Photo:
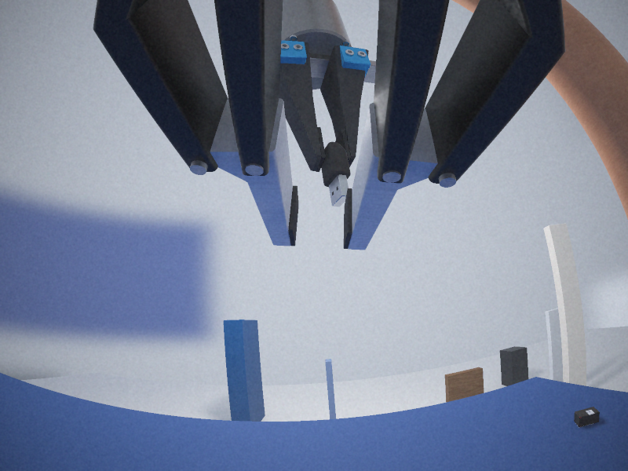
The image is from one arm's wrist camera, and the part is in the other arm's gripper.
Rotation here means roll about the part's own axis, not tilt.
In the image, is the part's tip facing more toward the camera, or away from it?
toward
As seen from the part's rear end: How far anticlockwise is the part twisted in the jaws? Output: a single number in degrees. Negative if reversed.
9
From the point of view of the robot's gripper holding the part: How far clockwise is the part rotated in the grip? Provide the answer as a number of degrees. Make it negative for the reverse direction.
-9
